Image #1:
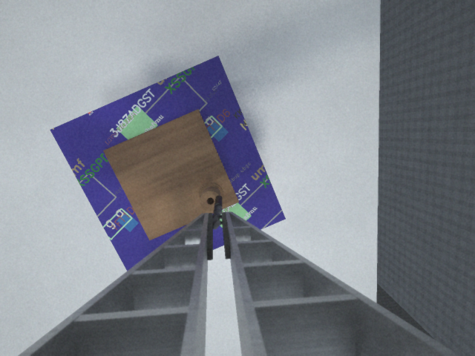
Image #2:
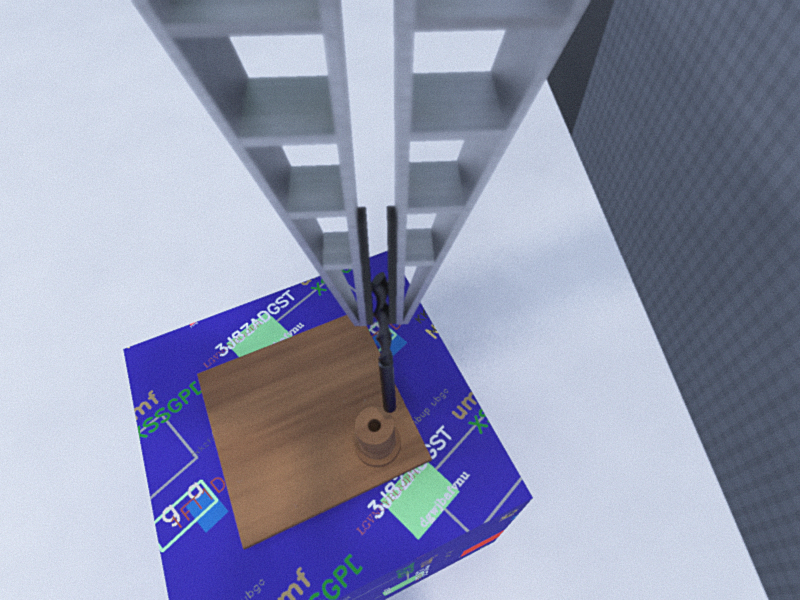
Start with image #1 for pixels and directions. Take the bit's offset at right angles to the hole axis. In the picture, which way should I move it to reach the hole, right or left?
left
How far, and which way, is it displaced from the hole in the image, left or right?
5.7 mm right
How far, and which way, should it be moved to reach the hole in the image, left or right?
5.7 mm left
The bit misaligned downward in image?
No
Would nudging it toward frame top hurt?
Yes
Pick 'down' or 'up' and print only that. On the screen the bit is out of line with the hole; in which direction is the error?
up
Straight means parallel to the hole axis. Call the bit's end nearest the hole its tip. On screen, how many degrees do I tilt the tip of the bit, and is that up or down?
4°, up
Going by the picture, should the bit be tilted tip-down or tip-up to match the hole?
tip-up
